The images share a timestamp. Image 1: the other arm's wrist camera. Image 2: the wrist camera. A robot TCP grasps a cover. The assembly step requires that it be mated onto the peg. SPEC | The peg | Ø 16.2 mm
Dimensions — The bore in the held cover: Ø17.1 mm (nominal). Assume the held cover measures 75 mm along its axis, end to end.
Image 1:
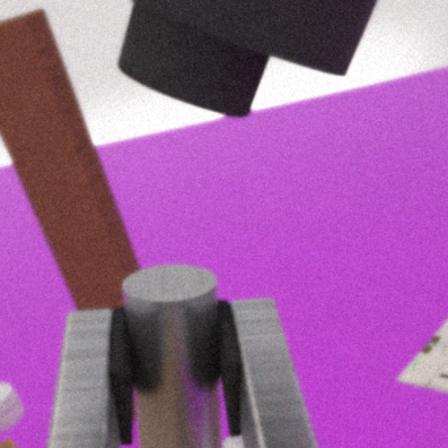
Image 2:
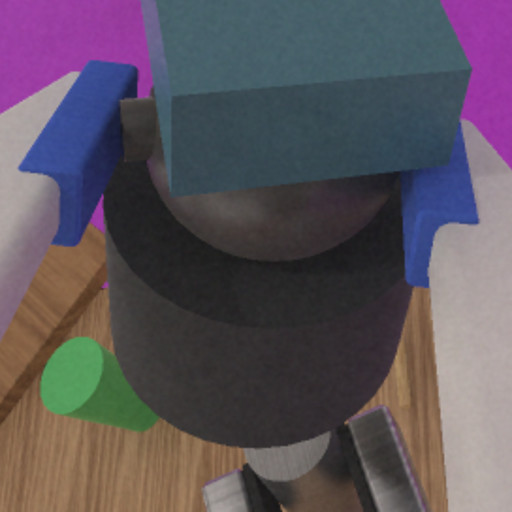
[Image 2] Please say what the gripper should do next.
Tilt the cover's back end 21° to the left and 5° toward the bottom of the picture, pivoting on its leading end. Shift the cover 4 mm to the left. Then push it straight on.
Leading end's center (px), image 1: (184, 90)
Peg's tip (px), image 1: (169, 282)
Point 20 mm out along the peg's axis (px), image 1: (161, 164)
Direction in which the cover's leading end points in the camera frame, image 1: [-0.34, 0.82, 0.46]
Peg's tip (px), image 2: (286, 435)
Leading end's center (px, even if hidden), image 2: (254, 349)
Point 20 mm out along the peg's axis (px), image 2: (251, 384)
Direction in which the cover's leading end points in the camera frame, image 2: [-0.13, 0.75, 0.65]
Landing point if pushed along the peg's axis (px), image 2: (309, 430)
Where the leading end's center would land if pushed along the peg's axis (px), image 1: (193, 282)

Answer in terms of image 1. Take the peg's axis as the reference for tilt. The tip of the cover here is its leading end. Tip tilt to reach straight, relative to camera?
2° toward the camera.
